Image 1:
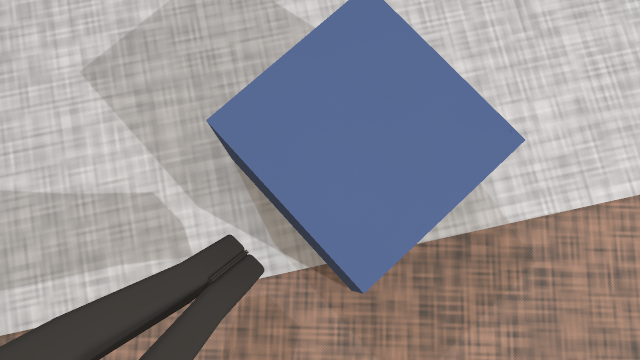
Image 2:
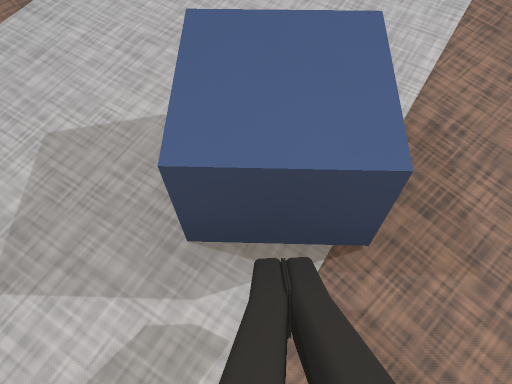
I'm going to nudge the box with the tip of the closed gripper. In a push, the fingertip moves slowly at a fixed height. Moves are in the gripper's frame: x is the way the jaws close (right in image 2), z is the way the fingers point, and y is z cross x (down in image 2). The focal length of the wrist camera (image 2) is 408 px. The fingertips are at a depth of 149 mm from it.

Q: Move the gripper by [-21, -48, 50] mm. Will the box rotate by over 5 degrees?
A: Yes.
